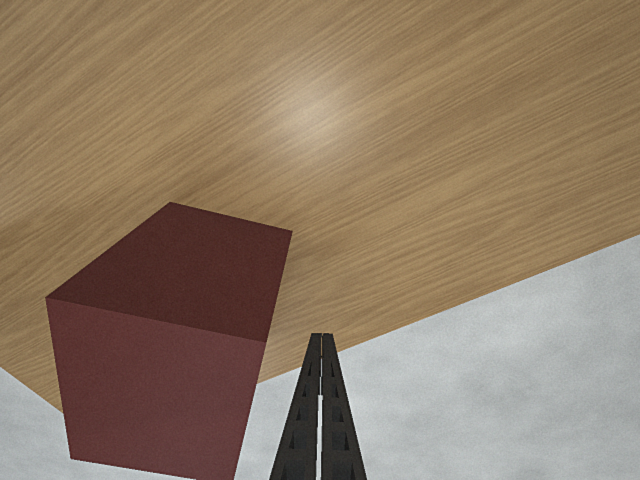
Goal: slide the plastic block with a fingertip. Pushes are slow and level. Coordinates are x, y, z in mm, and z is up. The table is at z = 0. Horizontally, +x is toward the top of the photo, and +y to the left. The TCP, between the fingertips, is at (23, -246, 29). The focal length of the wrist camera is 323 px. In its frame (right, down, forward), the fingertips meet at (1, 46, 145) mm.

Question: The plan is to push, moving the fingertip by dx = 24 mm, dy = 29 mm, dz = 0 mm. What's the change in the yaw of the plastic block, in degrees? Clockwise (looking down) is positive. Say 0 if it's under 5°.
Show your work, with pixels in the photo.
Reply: The push goes from (321, 342) to (253, 298).
In the photo, it goes mostly left.
The center of mass is at (197, 328). Projected to the push's height, it's at (204, 316).
The push's line passes above the center of mass.
Pushing left, above the center of mass, turns it counterclockwise.
Answer: -22
